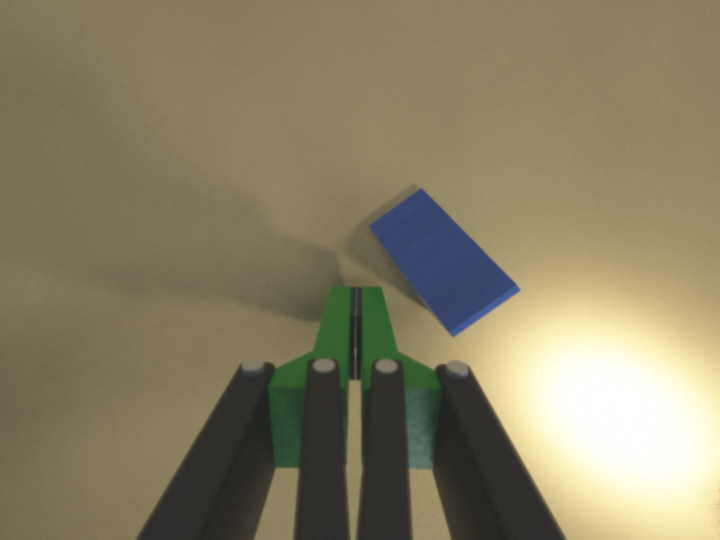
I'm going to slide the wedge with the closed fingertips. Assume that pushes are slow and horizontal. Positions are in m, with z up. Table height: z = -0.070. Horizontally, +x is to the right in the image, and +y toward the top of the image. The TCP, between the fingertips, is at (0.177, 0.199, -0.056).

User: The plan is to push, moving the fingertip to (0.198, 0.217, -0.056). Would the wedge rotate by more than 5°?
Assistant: Yes.
